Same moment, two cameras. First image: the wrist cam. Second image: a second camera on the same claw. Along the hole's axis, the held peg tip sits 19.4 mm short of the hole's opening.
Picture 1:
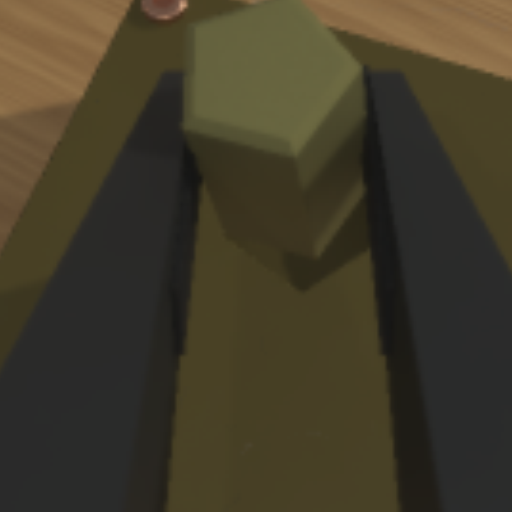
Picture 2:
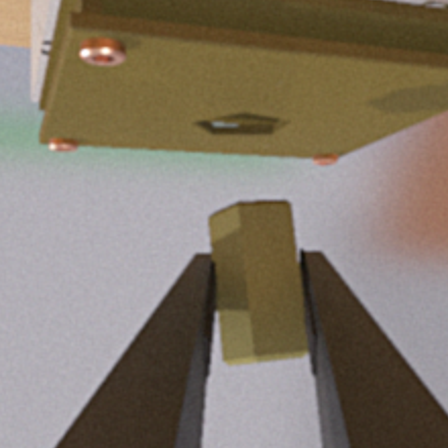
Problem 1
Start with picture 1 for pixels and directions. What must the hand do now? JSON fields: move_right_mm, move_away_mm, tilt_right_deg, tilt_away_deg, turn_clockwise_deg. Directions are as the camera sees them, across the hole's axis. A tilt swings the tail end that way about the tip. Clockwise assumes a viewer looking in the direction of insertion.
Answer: {"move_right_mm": 1.6, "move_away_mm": 6.2, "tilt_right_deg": 5, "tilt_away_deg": 5, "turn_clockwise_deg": 20}
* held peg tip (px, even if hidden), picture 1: (291, 189)
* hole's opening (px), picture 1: (302, 212)
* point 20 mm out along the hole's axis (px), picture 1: (305, 144)
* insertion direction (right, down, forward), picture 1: [0.00, 0.56, 0.83]
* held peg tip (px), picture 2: (252, 207)
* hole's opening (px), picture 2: (243, 126)
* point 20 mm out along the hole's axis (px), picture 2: (245, 214)
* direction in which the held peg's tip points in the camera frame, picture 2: [-0.11, -0.99, 0.13]
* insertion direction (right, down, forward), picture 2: [-0.02, -1.00, 0.04]
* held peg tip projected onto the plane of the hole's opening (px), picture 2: (251, 119)
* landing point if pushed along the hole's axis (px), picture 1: (290, 252)
